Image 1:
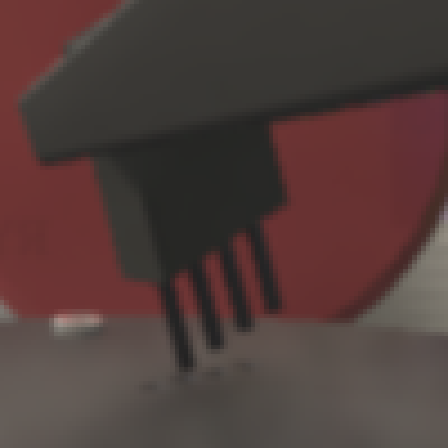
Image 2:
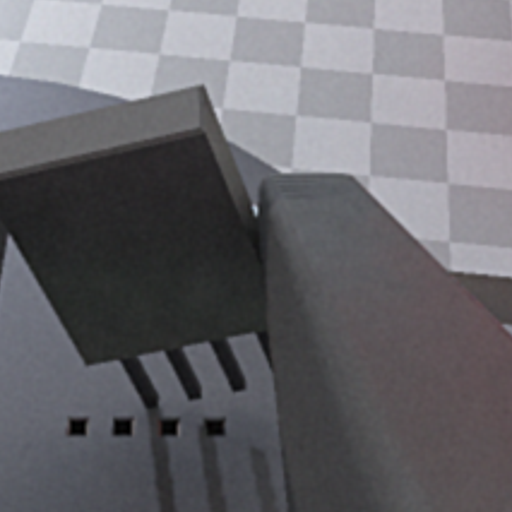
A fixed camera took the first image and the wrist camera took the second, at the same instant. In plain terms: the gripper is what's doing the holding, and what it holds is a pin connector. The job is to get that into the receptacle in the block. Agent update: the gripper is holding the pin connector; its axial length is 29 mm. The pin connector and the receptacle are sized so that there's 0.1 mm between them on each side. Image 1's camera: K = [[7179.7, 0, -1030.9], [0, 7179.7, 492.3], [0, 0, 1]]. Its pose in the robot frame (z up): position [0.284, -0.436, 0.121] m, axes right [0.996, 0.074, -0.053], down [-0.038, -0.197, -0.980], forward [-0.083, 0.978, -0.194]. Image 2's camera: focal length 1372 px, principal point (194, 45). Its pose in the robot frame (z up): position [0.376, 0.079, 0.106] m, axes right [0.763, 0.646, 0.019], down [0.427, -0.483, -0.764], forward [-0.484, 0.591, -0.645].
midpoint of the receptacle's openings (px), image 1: (202, 375)
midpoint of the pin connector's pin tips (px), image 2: (217, 390)
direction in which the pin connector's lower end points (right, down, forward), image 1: [0.29, 0.88, 0.37]
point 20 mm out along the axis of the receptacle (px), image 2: (145, 253)
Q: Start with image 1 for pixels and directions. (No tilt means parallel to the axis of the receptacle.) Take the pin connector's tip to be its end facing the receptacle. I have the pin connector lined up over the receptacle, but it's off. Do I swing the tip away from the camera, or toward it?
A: Toward the camera.
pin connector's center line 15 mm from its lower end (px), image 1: (187, 168)
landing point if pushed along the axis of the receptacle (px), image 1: (232, 362)
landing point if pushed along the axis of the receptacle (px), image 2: (216, 404)
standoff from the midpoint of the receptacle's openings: 1.9 mm
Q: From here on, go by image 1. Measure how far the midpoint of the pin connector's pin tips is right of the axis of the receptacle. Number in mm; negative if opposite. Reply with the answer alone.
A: 2.3
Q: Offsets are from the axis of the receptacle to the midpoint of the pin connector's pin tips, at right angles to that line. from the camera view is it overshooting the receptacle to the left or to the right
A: to the right
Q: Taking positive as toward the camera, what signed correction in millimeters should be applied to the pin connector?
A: +5.3 mm
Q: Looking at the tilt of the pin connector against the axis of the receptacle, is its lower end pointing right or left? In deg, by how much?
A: right, 12 degrees
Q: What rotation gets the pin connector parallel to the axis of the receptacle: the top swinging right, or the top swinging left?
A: right
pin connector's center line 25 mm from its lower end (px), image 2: (112, 173)
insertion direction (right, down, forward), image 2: [-0.02, 0.76, 0.64]
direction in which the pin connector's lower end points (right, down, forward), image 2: [0.29, 0.73, 0.62]
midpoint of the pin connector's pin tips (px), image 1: (231, 339)
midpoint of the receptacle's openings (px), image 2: (146, 426)
